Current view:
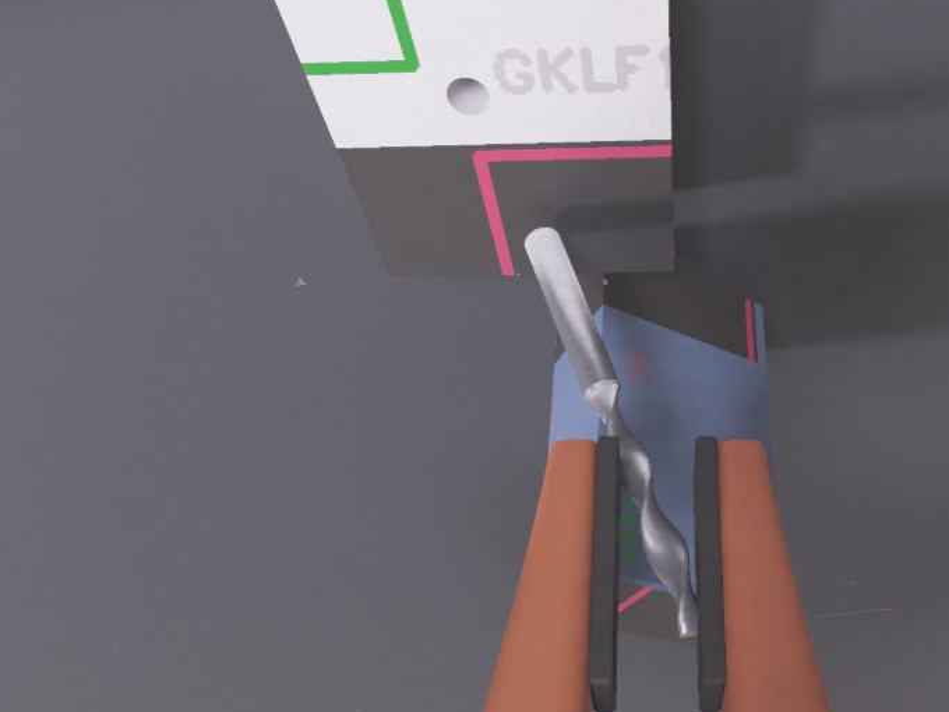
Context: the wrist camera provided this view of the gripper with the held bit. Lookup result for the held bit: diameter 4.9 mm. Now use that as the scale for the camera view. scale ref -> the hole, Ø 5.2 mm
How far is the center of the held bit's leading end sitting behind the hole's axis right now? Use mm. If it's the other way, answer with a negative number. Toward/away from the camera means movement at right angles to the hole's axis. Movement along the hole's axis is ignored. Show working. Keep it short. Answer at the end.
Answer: Leading end at [540, 238], hole at [468, 96]
Gap along the axis ≈ 2.6 mm
Pushed straight in, it lands at [542, 224]
Its miss has a component of 112.6 px away from the viewer
Scale that way ≈ 6.1 px/mm
Offset = 112.6 / 6.1 = 18.5 mm
Answer: +18.5
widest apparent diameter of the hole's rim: 46 px
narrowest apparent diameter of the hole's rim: 36 px
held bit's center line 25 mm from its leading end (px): [598, 382]
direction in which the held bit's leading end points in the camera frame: [-0.35, -0.85, 0.40]
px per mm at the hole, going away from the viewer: 7.1
